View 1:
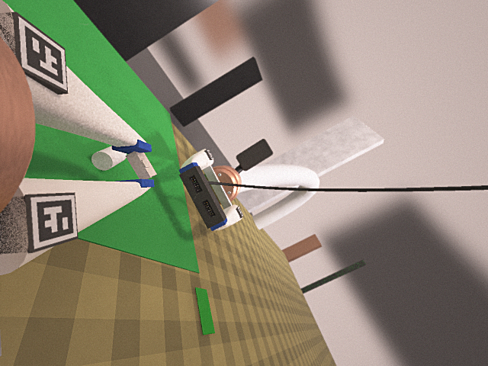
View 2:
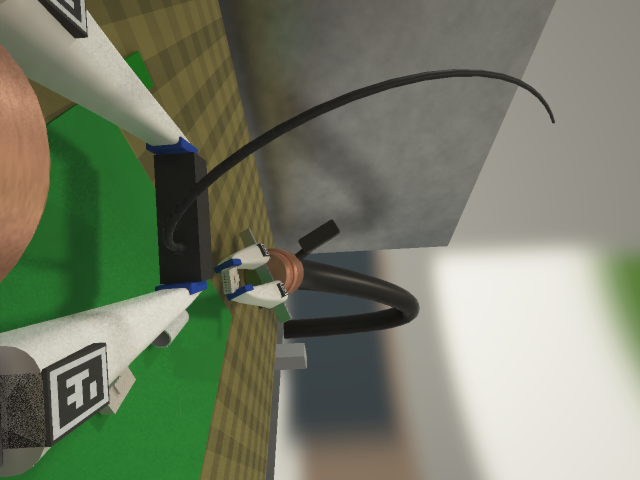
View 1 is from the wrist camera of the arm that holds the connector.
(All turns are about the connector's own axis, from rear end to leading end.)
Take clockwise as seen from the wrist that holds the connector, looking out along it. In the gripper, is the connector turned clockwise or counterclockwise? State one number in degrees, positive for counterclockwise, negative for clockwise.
23
